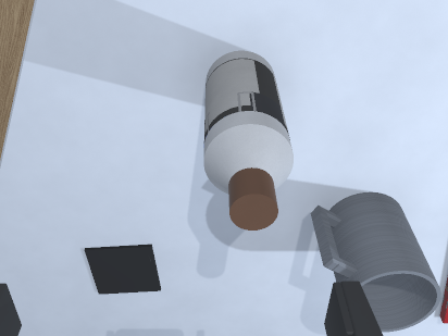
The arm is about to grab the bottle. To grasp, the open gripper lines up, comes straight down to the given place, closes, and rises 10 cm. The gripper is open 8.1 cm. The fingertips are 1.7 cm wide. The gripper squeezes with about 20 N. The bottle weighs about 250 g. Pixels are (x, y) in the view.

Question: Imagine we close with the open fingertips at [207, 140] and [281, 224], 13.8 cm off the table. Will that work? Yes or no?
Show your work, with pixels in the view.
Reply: Way in: clear.
The fingers overlap it by 2.5 cm from their tips.
Width at the pads: 2.7 cm
Once gripped, the pads press on it head-on.
Weight: about 250 g
Center of mass: [244, 125], 0.2 cm horizontally from the middle of where it's gripped
The pads can hold that.
Answer: Yes
